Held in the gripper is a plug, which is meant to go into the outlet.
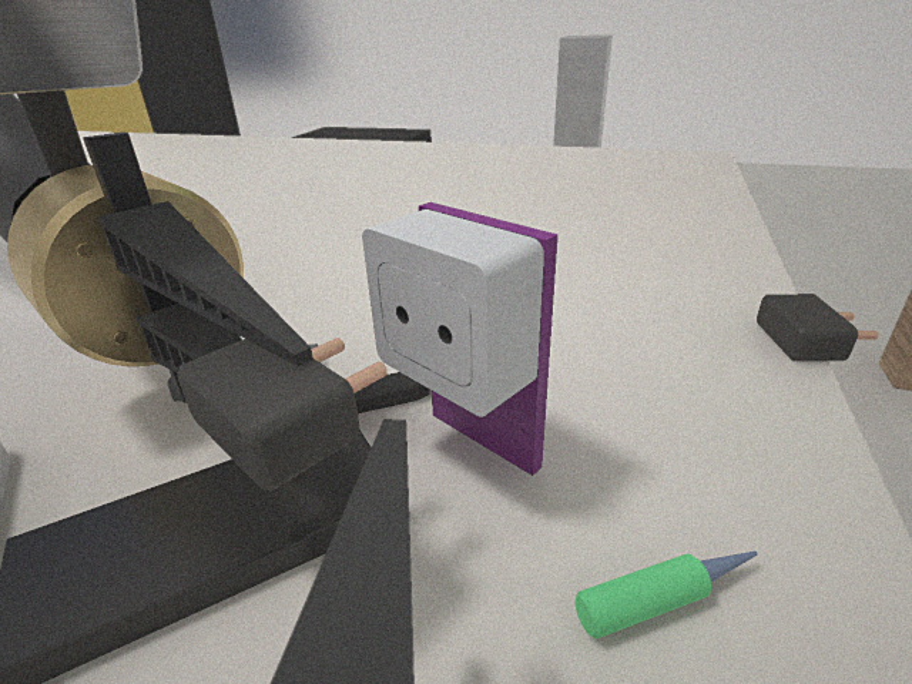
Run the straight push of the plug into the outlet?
Yes. It's lined up and straight, so push it straight in.
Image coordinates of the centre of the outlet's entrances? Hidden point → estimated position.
(422, 324)
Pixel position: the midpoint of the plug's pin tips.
(361, 355)
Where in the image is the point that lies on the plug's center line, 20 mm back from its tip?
(298, 386)
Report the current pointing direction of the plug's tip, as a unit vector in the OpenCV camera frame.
[0.70, -0.39, 0.60]
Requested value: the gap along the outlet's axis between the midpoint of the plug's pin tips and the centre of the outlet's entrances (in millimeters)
23.1
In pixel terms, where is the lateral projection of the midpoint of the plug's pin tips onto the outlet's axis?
(362, 355)
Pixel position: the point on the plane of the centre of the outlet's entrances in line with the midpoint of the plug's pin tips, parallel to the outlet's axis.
(421, 324)
